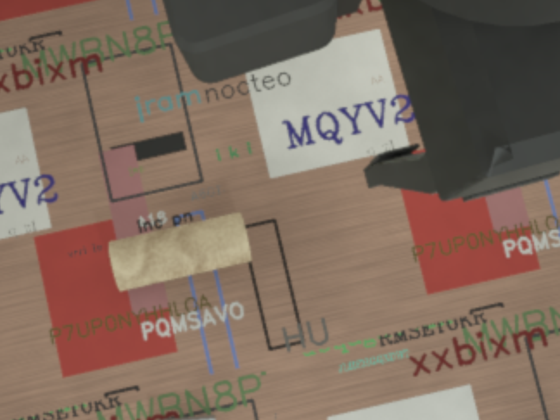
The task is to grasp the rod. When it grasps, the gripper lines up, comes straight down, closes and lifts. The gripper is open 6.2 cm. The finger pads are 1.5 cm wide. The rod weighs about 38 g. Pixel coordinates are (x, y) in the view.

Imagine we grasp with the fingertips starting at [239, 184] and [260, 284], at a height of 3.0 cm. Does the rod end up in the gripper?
No.
